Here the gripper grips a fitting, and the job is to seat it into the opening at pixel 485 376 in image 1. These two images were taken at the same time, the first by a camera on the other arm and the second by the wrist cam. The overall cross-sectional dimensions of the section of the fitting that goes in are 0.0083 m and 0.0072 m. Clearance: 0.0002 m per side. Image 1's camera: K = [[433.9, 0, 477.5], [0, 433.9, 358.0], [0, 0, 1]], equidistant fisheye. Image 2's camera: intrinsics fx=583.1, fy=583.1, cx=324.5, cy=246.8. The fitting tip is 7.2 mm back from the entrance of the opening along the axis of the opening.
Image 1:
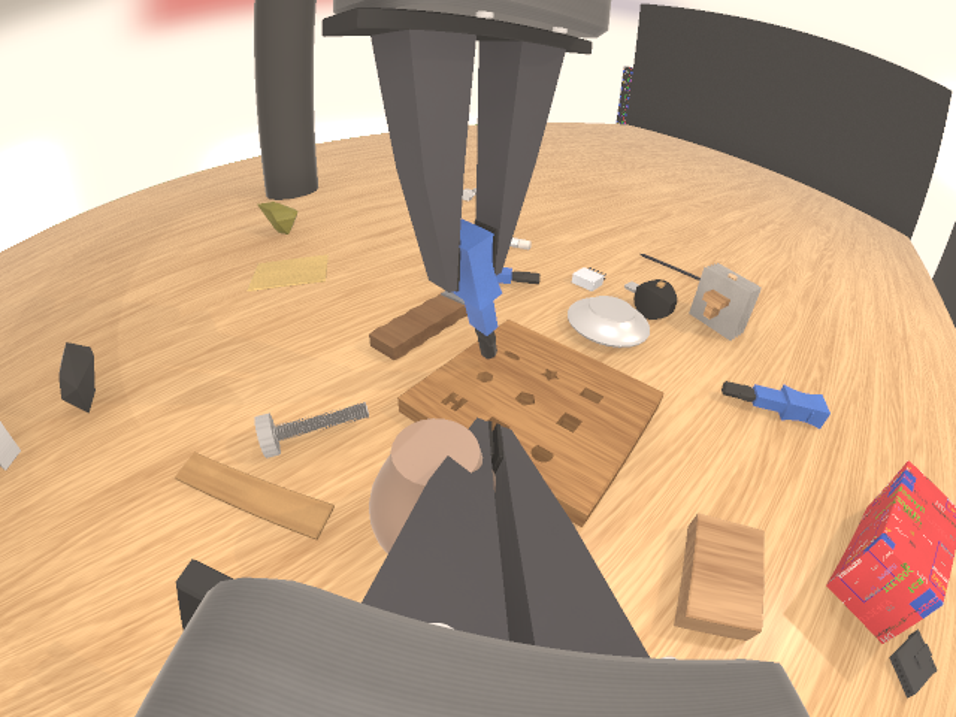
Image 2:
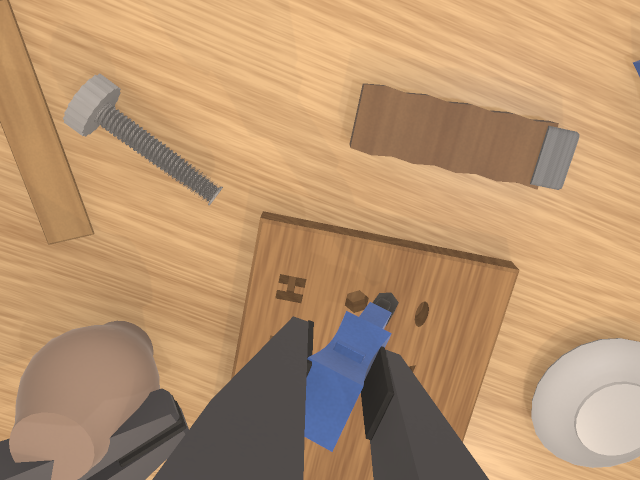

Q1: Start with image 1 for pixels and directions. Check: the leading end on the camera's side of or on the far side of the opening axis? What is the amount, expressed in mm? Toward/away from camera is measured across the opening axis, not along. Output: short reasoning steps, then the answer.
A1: Image 1: leading end at (489, 353), opening at (485, 376)
Image 2: leading end at (386, 302), opening at (356, 301)
Let g be the gap along the axis, d the offset away from image 1's camera, and s the offset to the right in image 1
s ≈ 1.2 mm
In image 1 it looks 11.9 mm out along the axis: 0.76 g + 0.65 d = 11.9
In image 2 it looks 9.9 mm across the axis (right is positive): 0.97 d + 0.25 s = 9.9
Solving: g = 7.2 mm, d = 9.9 mm
=> far side, 9.9 mm
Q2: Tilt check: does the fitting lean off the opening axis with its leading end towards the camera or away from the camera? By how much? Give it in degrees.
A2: away, 15 deg
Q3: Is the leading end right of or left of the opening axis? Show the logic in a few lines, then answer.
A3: Leading end at (489, 353), opening at (485, 376)
Gap along the axis ≈ 7.2 mm
Pushed straight in, it lands at (488, 364)
Its miss has a component of 2.4 px right
Scale that way ≈ 1.99 px/mm
Offset = 2.4 / 1.99 = 1.2 mm
=> right
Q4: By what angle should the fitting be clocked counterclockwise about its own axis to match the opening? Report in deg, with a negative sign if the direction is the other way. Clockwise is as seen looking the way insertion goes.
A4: 9
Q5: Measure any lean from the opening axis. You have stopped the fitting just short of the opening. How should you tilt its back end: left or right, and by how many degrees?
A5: Right, 10°
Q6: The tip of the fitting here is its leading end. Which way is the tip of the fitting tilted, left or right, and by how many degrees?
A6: Right, 10 degrees
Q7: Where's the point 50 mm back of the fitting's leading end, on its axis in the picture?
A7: (473, 278)
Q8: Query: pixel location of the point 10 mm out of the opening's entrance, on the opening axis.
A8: (486, 361)
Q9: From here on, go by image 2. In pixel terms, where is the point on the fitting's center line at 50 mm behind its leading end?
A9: (347, 362)
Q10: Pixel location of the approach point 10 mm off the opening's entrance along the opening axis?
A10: (358, 313)
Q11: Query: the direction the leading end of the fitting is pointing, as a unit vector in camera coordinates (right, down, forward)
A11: [0.30, -0.22, 0.93]
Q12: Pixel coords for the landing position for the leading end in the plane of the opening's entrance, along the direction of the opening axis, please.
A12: (384, 294)
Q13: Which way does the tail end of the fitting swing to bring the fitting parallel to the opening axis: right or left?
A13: right
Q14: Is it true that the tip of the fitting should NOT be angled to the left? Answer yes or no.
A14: no
